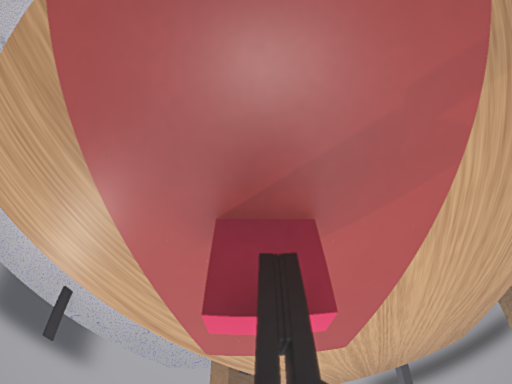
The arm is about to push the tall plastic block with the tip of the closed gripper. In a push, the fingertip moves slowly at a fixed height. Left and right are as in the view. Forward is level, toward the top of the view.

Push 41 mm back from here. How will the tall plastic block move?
It starts to tip over.
